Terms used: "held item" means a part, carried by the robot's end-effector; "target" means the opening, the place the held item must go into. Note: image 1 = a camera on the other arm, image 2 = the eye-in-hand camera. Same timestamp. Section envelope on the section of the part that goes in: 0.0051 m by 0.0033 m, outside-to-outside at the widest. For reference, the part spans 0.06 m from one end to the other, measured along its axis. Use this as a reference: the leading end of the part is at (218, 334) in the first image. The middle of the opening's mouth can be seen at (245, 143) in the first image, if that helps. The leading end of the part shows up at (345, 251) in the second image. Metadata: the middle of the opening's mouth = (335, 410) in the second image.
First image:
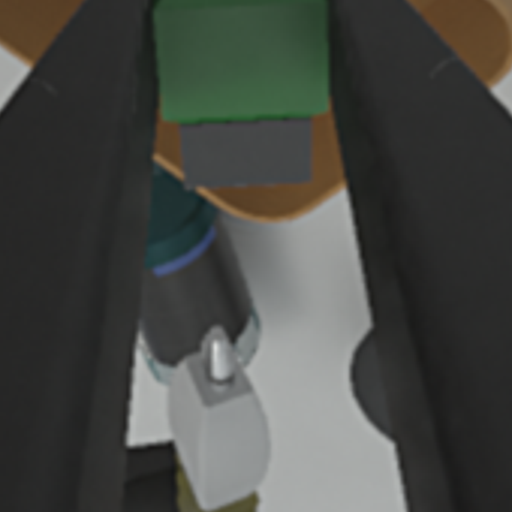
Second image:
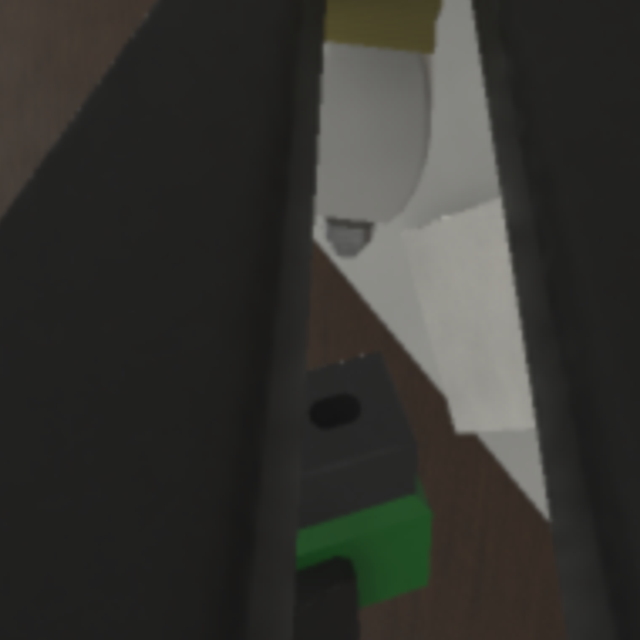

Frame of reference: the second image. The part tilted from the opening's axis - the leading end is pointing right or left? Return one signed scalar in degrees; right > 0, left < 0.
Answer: -6
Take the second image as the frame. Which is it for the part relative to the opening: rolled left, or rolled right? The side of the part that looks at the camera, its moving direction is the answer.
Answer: left
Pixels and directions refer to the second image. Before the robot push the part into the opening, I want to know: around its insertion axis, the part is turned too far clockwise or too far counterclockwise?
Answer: Too far clockwise
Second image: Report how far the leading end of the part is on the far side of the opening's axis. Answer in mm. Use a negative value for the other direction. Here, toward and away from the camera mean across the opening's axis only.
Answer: -4
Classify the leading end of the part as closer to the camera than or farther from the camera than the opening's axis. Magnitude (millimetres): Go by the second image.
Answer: 4 mm closer
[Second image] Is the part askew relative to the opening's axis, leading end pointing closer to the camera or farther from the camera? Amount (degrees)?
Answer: 1° farther
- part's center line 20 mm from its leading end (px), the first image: (217, 440)
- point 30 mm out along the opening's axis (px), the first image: (254, 348)
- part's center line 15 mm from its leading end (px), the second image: (362, 132)
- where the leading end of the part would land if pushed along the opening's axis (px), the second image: (342, 443)
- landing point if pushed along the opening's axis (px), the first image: (206, 148)
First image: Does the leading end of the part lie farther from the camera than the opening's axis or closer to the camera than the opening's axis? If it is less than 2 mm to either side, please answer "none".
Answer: none
